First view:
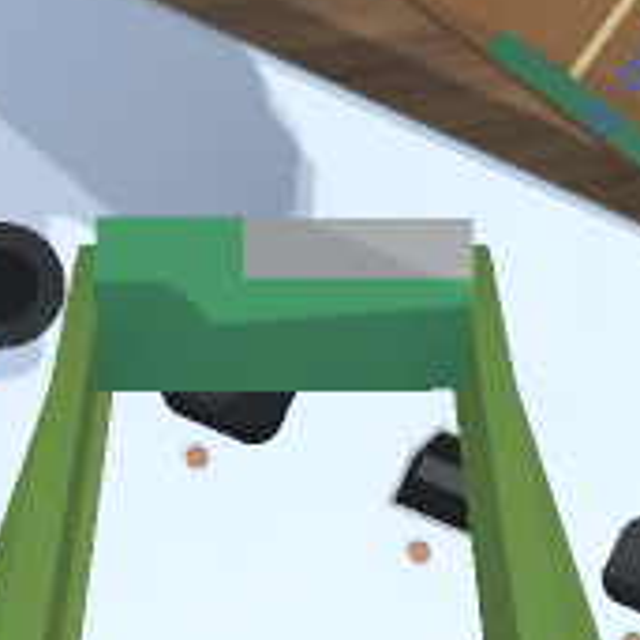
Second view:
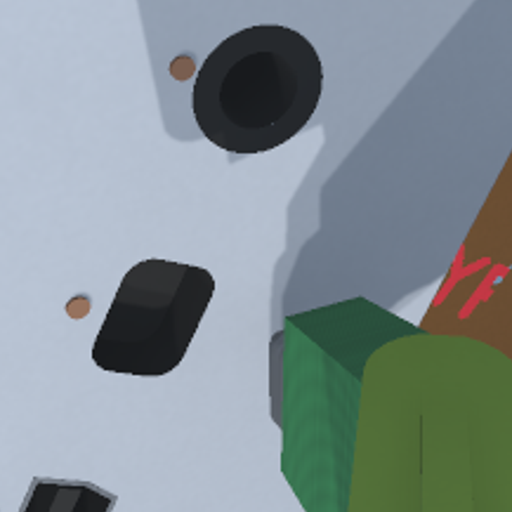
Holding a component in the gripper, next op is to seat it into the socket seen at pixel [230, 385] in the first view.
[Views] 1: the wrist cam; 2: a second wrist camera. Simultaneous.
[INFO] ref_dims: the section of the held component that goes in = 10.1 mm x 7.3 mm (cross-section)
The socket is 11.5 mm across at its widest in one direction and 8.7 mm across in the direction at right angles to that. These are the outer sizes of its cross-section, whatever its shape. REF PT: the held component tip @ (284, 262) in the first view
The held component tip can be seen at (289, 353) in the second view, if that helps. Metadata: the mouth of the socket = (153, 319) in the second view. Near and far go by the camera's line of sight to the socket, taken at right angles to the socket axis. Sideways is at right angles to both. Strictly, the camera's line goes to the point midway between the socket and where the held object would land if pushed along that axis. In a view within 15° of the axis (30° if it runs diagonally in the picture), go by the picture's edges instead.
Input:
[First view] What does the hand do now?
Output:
Tilt the component's tail end 2° to the right and 4° toward the bottom of the picture, pivoting on its tip. Twist it 24° clockwise, as seen from its tail end. Shift the component 4.8 mm to the left and 11.4 mm toward the bottom of the picture. Then slide it straight in.
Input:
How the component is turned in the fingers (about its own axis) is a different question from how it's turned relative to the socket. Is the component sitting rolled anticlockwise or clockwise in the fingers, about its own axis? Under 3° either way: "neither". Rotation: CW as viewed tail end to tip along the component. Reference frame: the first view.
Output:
neither
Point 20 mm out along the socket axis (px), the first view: (232, 446)
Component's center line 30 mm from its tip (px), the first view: (284, 298)
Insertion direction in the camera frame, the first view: [-0.08, -0.08, 0.99]
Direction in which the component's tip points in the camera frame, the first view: [-0.04, 0.00, 1.00]
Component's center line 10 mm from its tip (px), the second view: (346, 412)
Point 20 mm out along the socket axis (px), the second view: (246, 459)
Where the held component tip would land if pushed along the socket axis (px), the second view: (275, 335)
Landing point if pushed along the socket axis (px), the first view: (283, 257)
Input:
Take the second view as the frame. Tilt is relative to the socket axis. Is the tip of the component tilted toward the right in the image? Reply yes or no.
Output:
no
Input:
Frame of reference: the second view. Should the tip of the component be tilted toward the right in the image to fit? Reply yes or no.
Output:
yes
